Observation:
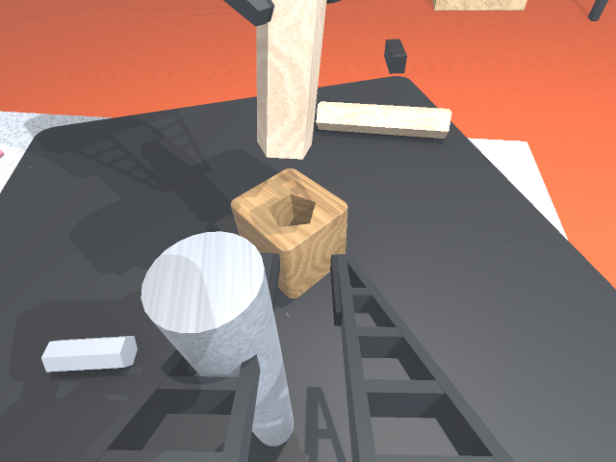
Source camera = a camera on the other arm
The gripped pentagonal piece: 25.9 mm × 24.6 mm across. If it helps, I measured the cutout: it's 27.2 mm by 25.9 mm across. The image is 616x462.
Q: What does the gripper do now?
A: Tilt the gripped pentagonal piece's upper end 9° left and 7° closer to the camera, pivoting on its leading end. Turn it 3° counterclockwise, as seen from its upper end. Shift the gripped pentagonal piece 0.9 mm farther from the camera. Then slide it straight in.
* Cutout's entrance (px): (292, 210)
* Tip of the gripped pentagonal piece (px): (284, 146)
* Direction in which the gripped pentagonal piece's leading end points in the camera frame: [-0.09, 0.76, 0.64]
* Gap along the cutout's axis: 42.3 mm
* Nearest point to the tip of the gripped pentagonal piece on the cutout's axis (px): (285, 145)
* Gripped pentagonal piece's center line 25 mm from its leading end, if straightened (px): (278, 94)
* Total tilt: 11°
